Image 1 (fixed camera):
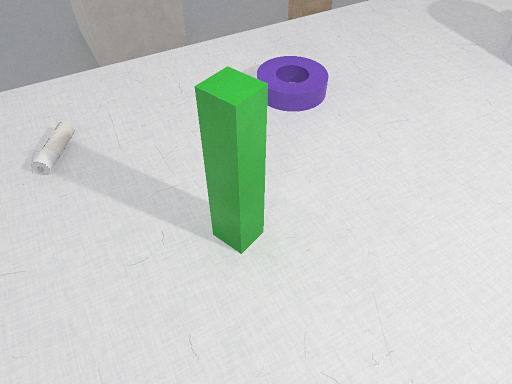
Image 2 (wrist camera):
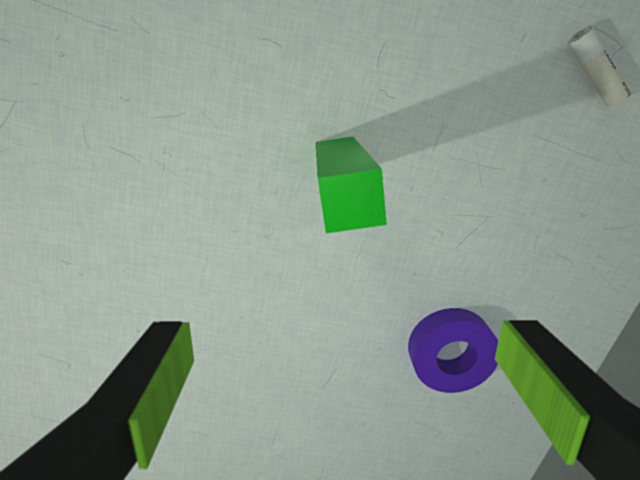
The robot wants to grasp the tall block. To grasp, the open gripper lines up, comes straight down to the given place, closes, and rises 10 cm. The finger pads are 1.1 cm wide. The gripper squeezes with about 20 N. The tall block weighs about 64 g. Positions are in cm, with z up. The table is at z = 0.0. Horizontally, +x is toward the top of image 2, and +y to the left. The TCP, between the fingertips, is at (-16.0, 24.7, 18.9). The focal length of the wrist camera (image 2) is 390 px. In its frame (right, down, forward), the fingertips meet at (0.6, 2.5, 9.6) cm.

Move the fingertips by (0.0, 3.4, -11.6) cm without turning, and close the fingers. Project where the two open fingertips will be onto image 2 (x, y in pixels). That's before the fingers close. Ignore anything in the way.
(190, 208) and (334, 208)

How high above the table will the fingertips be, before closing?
7.3 cm

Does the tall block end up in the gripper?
No.

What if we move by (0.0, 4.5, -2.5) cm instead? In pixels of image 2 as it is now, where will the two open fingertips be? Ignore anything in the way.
(65, 293) and (314, 292)

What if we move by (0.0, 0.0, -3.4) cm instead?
(222, 277) and (451, 277)

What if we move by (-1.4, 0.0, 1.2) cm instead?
(184, 423) and (510, 420)

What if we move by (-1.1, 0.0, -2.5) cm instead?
(219, 324) and (457, 323)

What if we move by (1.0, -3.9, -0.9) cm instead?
(350, 285) and (636, 285)

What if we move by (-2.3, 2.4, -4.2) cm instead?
(167, 324) and (372, 323)

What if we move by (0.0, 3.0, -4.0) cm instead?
(136, 271) and (358, 271)

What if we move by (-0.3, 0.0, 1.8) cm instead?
(168, 405) and (534, 402)
